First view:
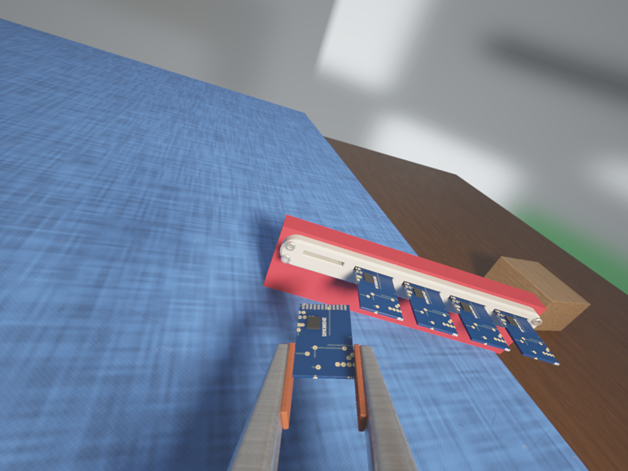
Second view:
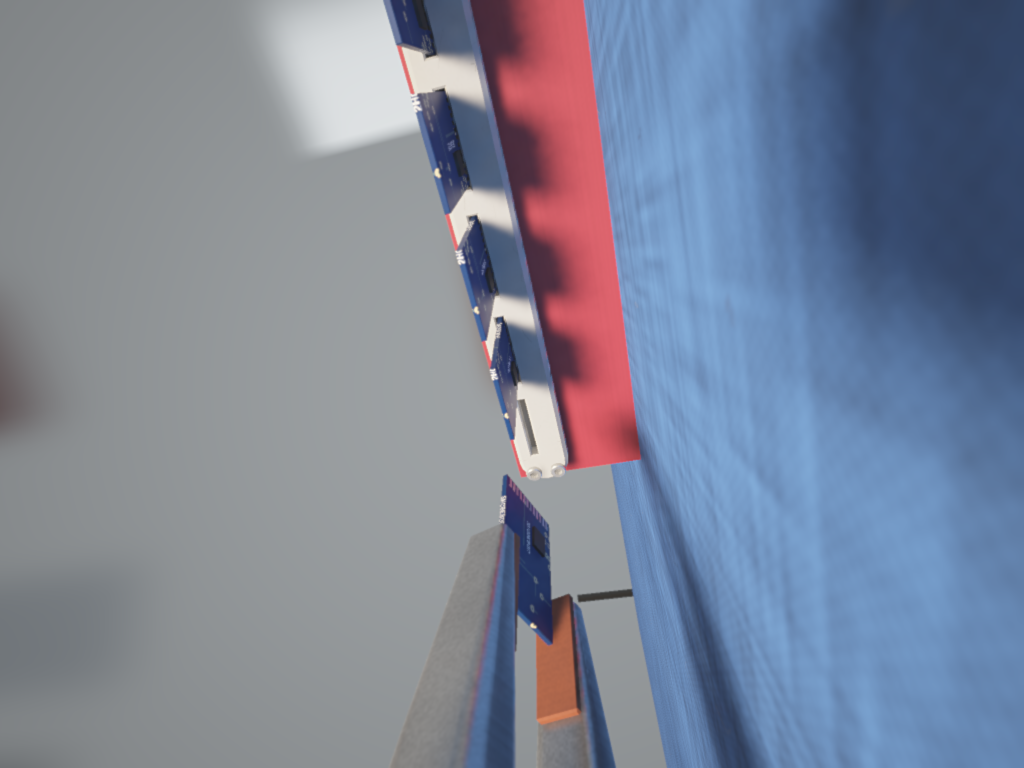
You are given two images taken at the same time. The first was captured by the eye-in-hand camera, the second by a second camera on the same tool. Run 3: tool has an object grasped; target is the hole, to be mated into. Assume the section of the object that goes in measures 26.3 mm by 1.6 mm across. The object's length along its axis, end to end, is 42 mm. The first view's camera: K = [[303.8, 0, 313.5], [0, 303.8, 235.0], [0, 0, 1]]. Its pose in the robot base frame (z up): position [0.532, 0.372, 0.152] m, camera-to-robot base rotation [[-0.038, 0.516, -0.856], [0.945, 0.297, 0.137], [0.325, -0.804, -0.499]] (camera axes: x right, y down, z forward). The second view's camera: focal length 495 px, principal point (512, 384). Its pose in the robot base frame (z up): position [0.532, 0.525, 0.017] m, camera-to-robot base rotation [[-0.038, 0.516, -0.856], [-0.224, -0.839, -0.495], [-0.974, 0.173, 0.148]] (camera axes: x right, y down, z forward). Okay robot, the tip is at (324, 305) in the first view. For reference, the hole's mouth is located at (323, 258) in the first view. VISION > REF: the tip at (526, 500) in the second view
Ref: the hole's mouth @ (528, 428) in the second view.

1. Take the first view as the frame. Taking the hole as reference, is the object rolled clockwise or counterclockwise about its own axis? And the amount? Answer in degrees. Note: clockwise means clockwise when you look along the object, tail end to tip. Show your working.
Across its tip, its midline runs from (300, 304) to (349, 305)
Matched to the hole, that would run from (301, 298) to (347, 311)
So it's rolled about 20° counterclockwise
Answer: counterclockwise, 20°
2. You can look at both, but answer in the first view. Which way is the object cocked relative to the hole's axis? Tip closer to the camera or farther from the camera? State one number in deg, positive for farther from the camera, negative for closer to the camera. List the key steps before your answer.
If it were straight, the object would be seen about 44° from end-on
It's seen about 44° from end-on
Its tail end leans 44 - 44 = 0°
Answer: 0
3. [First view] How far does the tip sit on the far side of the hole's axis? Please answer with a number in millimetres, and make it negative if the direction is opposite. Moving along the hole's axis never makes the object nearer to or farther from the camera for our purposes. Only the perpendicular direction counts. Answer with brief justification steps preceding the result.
The first view: tip at (324, 305), hole at (323, 258)
The second view: tip at (526, 500), hole at (528, 428)
Let g be the gap along the axis, d the offset away from the first view's camera, and s the offset to the right in the first view
s ≈ 1.2 mm
In the first view it looks 24.7 mm out along the axis: 0.58 g + 0.81 d = 24.7
In the second view it looks 23.6 mm out along the axis: 0.59 g - 0.43 d - 0.68 s = 23.6
Solving: g = 41.8 mm, d = 0.6 mm
Answer: 0.6
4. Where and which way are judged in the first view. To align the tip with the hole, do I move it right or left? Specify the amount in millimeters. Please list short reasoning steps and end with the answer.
Tip at (324, 305), hole at (323, 258)
Gap along the axis ≈ 41.8 mm
Pushed straight in, it lands at (325, 259)
Its miss has a component of 1.8 px right
Scale that way ≈ 1.54 px/mm
Offset = 1.8 / 1.54 = 1.2 mm
Answer: left, 1.2 mm
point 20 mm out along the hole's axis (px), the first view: (322, 278)
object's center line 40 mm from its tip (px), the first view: (323, 372)
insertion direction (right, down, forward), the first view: [0.04, -0.52, 0.86]
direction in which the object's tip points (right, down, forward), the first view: [0.04, -0.52, 0.86]
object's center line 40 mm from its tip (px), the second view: (524, 611)
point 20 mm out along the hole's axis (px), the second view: (527, 460)
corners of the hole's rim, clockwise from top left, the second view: (517, 400), (524, 399), (538, 454), (531, 455)
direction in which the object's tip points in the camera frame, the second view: [0.04, -0.52, 0.86]
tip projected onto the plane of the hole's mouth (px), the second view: (528, 426)
